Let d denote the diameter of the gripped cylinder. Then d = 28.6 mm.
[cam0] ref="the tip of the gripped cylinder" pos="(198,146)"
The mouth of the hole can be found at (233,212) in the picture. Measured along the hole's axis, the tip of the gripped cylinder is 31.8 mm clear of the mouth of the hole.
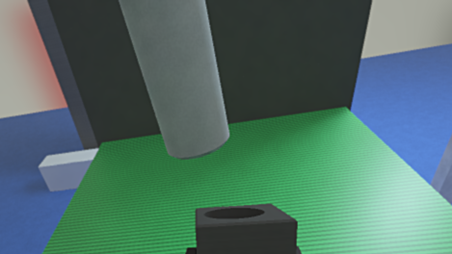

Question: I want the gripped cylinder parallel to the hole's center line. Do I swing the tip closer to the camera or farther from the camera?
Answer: closer

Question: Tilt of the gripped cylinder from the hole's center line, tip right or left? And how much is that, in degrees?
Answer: right, 10°

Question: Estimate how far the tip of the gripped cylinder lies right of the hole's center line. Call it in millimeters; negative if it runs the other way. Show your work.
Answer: Tip at (198,146), hole at (233,212)
Gap along the axis ≈ 31.8 mm
Pushed straight in, it lands at (202,215)
Its miss has a component of 31.4 px left
Scale that way ≈ 2.06 px/mm
Offset = 31.4 / 2.06 = 15.2 mm
Answer: -15.2
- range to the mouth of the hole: 15.7 cm
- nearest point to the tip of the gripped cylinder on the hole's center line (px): (232,144)
